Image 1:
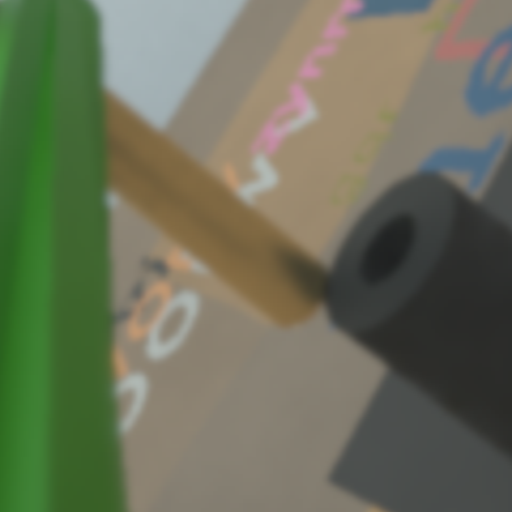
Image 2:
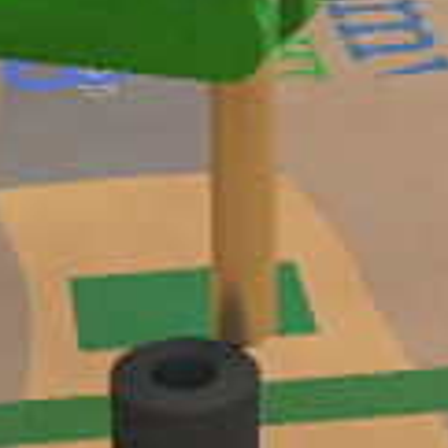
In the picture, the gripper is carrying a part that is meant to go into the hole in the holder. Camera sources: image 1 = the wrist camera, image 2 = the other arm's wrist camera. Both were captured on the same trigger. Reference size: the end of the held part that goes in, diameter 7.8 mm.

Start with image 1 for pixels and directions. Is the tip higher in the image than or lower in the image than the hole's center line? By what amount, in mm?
lower, 8.8 mm
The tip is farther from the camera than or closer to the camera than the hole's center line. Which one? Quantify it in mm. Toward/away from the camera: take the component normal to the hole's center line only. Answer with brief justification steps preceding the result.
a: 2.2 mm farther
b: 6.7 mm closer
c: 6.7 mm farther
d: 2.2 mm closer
Image 1: tip at [309, 301], hole at [387, 248]
Image 2: tip at [244, 337], hole at [184, 373]
Let g be the gap along the axis, d the offset away from image 1's camera, and s the offset downward in image 1
s ≈ 8.8 mm
In image 1 it looks 3.1 mm out along the axis: 0.89 g + 0.46 d - 0.02 s = 3.1
In image 2 it looks 7.4 mm across the axis (right is positive): 1.0 d + 0.08 s = 7.4
Solving: g = 0.2 mm, d = 6.7 mm
Answer: c
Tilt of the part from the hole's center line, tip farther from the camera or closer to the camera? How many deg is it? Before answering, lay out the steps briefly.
If it were straight, the part would be seen about 64° from end-on
It's seen about 63° from end-on
Its rear end leans 64 - 63 = 1° closer to the camera, so its tip points farther from the camera
Answer: farther, 1°
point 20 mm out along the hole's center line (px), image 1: [233, 128]
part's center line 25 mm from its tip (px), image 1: [125, 152]
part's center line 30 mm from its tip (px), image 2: [243, 100]
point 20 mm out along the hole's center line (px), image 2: [183, 216]
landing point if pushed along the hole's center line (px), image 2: [244, 339]
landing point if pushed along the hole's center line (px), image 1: [311, 303]
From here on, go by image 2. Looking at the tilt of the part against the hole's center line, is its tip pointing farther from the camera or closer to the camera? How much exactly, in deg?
farther, 2°
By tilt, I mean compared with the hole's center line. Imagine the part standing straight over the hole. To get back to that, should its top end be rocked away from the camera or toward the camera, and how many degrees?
Away from the camera, 2 degrees.
